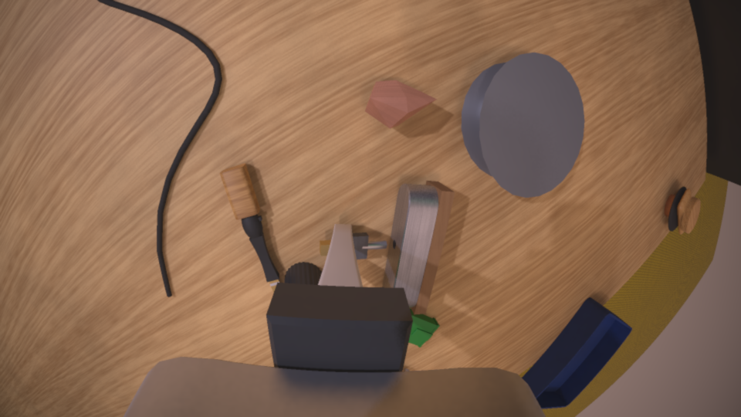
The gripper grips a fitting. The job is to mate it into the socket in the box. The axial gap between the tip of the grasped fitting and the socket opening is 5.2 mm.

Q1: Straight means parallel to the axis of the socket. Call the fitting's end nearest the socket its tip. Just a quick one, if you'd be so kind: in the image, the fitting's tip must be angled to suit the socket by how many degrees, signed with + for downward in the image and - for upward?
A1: +4°
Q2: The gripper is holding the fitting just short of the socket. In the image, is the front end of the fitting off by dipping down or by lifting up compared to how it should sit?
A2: up
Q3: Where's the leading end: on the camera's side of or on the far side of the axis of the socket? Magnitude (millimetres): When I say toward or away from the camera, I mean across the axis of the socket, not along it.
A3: 0 mm
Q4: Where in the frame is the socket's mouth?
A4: (394, 244)
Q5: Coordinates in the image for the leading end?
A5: (385, 244)
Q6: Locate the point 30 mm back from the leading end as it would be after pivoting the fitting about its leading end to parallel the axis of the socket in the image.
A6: (331, 243)
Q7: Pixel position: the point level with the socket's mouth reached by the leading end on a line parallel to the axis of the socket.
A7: (394, 244)
